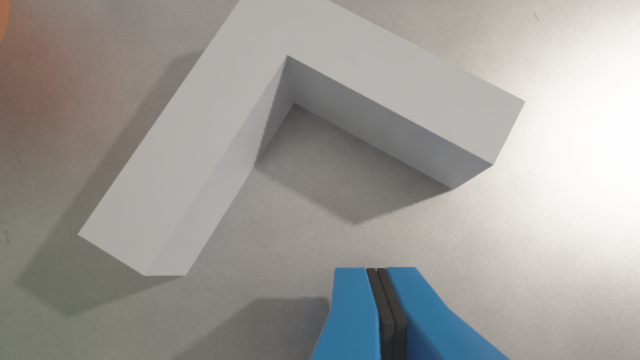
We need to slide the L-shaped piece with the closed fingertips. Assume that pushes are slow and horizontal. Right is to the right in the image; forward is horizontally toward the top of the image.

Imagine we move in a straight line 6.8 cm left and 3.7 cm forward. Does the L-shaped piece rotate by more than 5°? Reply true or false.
true

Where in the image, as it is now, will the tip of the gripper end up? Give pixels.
(135, 175)

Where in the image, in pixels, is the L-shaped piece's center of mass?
(294, 118)

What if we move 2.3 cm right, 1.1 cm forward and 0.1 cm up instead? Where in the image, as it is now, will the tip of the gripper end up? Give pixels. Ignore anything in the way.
(458, 268)

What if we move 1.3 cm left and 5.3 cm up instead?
(335, 336)
